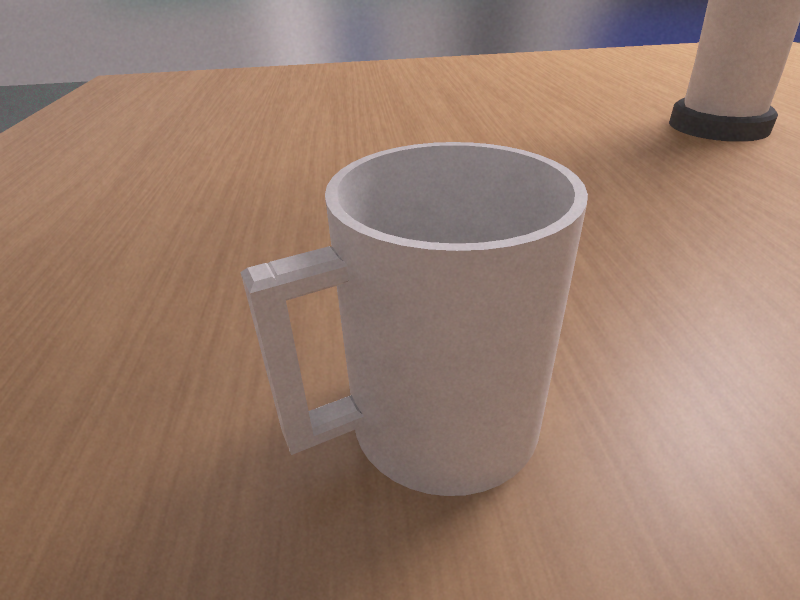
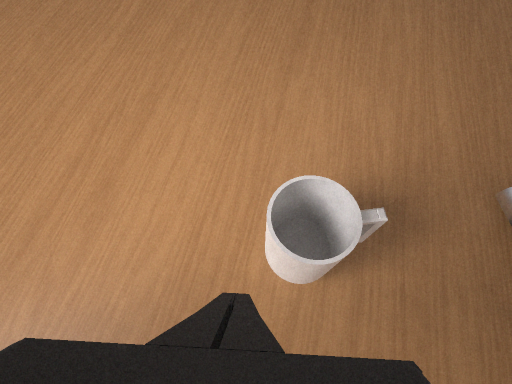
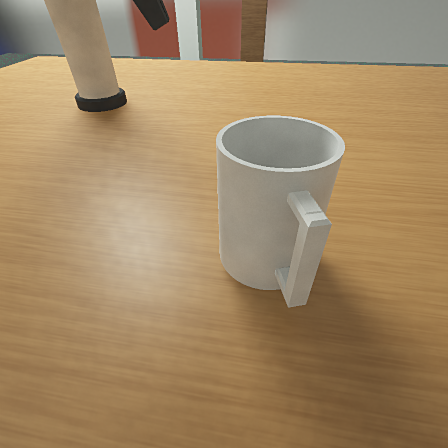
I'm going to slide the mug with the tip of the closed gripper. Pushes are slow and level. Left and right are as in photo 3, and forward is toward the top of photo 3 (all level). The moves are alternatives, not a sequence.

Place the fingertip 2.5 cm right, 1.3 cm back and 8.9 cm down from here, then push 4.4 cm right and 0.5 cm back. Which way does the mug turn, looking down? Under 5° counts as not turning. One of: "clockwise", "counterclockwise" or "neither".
clockwise

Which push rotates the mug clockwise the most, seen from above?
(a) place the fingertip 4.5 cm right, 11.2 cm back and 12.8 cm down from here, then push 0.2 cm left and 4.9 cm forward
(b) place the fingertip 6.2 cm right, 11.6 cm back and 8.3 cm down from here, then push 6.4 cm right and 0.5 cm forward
(a)

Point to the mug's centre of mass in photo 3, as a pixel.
(272, 217)

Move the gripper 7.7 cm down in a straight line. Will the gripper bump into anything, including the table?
No

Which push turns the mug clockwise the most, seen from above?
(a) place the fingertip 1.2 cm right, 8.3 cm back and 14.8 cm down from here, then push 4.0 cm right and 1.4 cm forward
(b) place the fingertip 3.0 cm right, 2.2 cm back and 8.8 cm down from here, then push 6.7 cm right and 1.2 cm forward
(b)
